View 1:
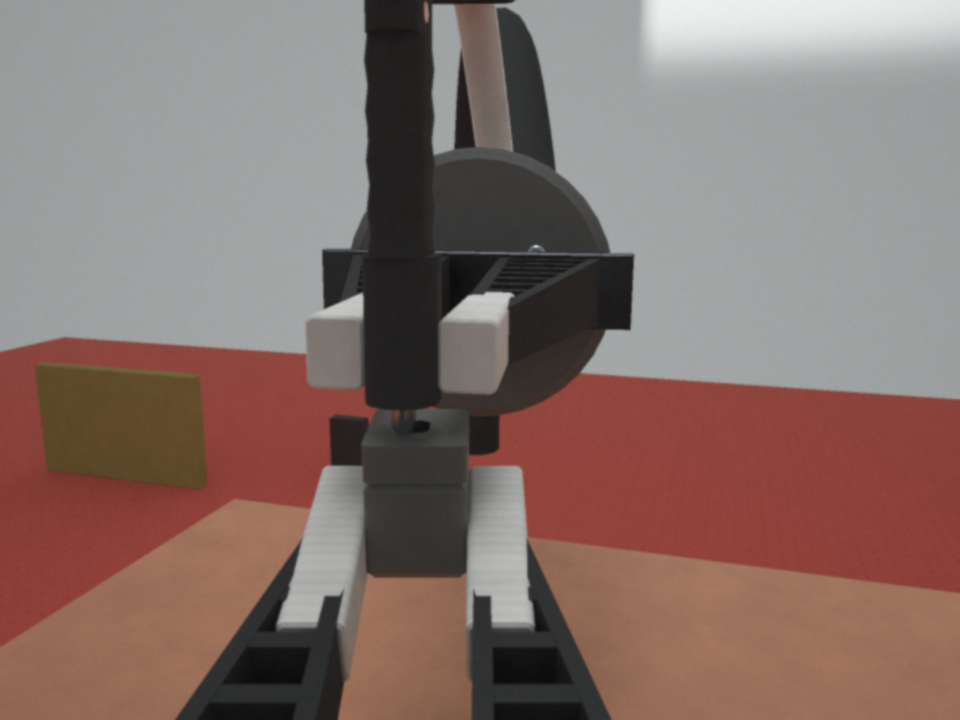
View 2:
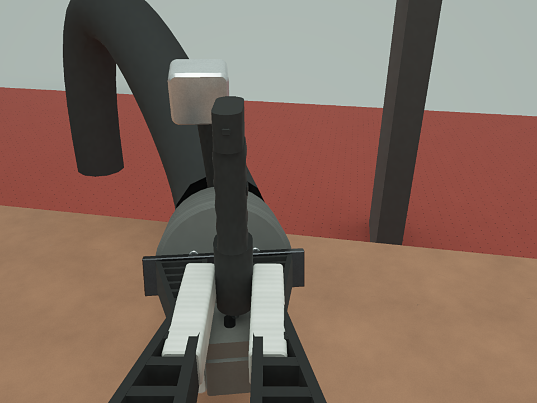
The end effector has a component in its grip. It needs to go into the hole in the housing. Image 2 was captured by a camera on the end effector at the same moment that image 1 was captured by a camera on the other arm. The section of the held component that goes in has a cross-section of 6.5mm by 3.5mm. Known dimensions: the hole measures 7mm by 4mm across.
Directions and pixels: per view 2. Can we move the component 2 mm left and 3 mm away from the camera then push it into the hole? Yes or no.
No. That move goes the wrong way. Swing the component's rear end 2 degrees away from the camera, pivoting on its leading end. Twist it 7 degrees counterclockwise, as seen from its rear end. Move the component 2 mm left and 3 mm toward the camera. Then slide it straight in.
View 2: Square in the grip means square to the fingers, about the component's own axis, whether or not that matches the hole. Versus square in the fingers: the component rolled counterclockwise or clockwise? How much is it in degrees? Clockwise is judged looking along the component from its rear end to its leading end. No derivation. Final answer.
0 degrees
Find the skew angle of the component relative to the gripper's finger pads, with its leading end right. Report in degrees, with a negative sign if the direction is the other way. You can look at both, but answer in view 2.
0
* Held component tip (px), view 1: [404, 431]
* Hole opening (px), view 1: [418, 426]
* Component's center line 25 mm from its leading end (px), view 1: [402, 282]
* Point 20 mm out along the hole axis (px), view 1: [416, 311]
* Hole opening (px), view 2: [229, 321]
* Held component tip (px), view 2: [235, 313]
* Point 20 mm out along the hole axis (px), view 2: [228, 271]
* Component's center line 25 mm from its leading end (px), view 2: [233, 252]
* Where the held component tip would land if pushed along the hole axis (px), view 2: [235, 314]
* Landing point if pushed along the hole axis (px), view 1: [404, 432]
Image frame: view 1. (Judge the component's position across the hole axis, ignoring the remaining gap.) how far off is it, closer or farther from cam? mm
closer, 3 mm
